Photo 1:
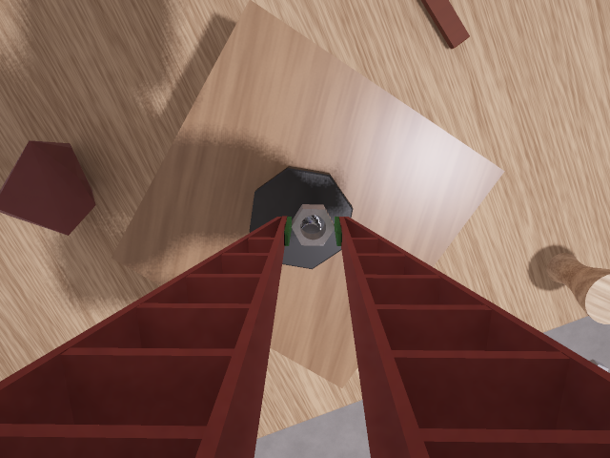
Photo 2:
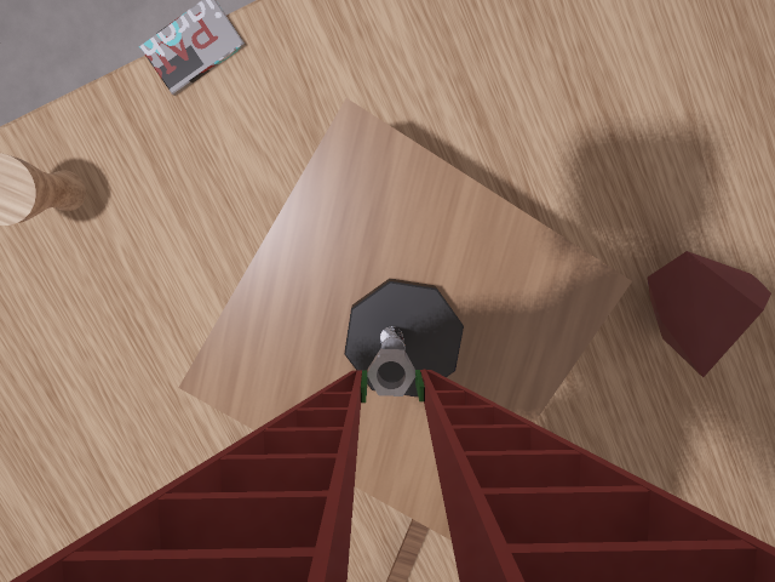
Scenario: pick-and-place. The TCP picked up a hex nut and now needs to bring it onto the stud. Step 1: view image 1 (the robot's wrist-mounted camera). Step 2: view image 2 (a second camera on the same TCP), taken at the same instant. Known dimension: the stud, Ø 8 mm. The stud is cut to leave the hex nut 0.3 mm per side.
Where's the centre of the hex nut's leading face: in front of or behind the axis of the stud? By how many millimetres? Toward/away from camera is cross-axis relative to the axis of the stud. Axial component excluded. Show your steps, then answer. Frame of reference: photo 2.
Photo 2: leading end at (391, 369), stud at (392, 348)
Photo 1: leading end at (312, 222), stud at (310, 233)
Let g be the gap along the axis, d the offset away from photo 2's camera, and s the offset to the right in photo 2
s ≈ -0.9 mm
In photo 2 it looks 6.2 mm out along the axis: 0.27 g + 0.96 d + 0.01 s = 6.2
In photo 1 it looks -4.1 mm out along the axis: 0.27 g - 0.96 d + 0.09 s = -4.1
Solving: g = 4.1 mm, d = 5.3 mm
=> Behind, 5.3 mm
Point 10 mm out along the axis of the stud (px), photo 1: (310, 241)
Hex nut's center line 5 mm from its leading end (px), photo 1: (312, 226)
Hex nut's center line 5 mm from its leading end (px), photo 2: (391, 373)
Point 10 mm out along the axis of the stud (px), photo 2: (393, 357)
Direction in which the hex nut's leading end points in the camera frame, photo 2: [0.04, -0.13, 0.99]
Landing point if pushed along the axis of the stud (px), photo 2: (391, 365)
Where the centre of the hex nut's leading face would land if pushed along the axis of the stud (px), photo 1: (312, 219)

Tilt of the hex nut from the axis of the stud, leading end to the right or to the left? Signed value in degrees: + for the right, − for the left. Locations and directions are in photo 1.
-3
